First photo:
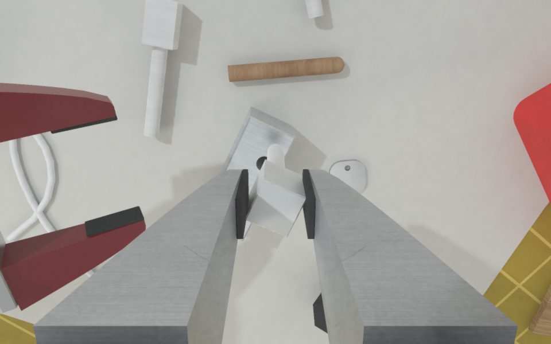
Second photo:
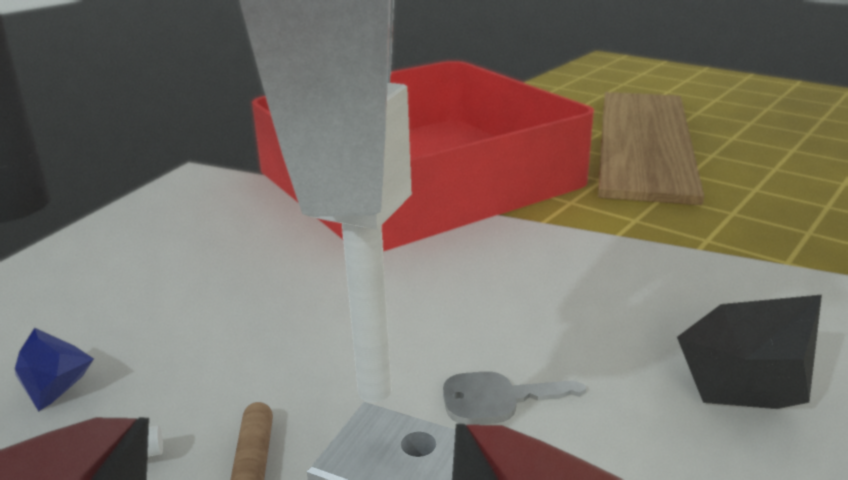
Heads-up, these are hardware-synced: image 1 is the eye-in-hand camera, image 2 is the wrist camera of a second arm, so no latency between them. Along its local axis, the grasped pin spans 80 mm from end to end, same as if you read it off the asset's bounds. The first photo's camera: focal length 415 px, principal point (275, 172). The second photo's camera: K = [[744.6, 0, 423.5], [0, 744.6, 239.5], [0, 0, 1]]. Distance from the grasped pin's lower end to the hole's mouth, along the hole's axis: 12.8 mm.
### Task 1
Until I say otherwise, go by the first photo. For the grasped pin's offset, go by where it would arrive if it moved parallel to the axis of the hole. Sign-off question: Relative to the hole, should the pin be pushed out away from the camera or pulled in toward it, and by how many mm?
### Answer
Out away from the camera, 10 mm
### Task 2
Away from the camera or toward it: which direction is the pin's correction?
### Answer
Away from the camera.
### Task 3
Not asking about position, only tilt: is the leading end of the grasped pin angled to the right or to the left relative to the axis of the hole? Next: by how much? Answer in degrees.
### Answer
2° right
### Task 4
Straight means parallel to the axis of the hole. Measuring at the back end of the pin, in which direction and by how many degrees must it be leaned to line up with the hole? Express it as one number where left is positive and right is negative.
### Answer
-2°
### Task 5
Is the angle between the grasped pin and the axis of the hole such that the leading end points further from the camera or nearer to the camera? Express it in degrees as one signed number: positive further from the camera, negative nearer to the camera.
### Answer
1
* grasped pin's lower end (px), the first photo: (275, 151)
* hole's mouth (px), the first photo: (264, 163)
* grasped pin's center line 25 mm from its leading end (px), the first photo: (275, 164)
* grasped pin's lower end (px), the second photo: (374, 390)
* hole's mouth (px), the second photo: (418, 443)
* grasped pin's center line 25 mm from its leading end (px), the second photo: (368, 312)
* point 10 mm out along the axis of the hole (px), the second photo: (417, 414)
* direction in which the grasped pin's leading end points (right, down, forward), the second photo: [0.03, 0.86, 0.50]
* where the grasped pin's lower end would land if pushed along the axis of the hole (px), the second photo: (377, 428)
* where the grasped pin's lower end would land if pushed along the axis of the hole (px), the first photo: (274, 145)
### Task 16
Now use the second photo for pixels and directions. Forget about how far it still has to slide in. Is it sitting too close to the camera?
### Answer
No
